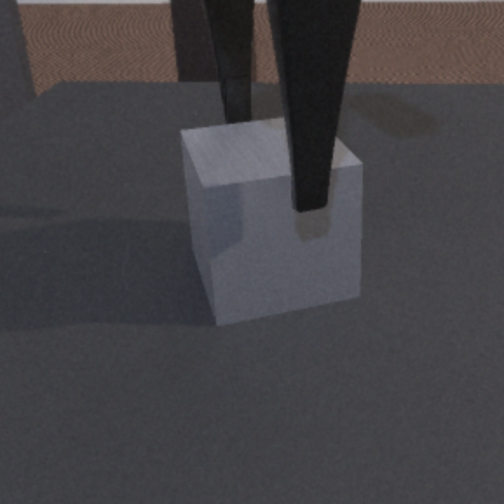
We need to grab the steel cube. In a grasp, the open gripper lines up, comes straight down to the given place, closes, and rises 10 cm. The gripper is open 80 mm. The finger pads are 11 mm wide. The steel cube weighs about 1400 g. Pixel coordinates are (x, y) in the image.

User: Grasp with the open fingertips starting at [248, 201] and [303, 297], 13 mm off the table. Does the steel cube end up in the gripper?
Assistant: Yes.
